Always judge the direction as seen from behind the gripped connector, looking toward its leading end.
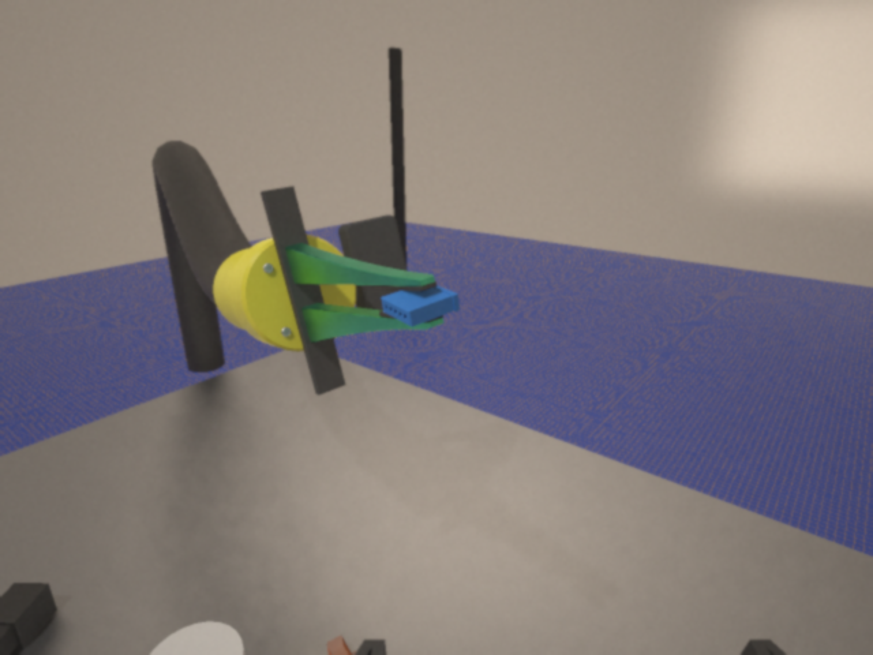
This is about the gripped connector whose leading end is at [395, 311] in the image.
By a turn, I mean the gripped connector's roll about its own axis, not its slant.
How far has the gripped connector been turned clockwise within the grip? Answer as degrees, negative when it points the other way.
-13.0
